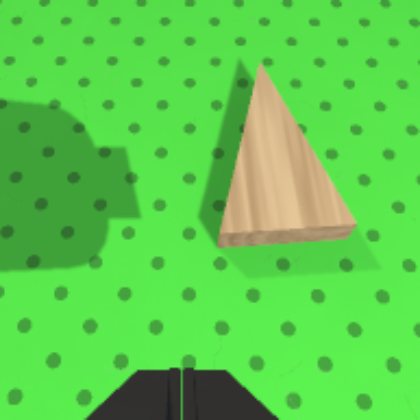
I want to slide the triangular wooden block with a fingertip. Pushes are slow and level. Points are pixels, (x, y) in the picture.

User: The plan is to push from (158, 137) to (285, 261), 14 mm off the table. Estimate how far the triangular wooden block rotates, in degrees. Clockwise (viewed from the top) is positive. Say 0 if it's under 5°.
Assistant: -41
